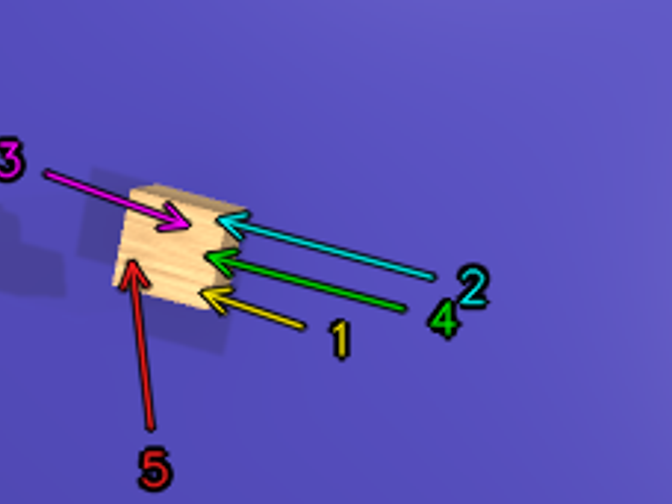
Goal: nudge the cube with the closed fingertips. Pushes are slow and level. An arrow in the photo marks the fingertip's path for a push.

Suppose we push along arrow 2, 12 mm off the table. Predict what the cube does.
It slides, and turns counterclockwise by about 25° (seen from above).
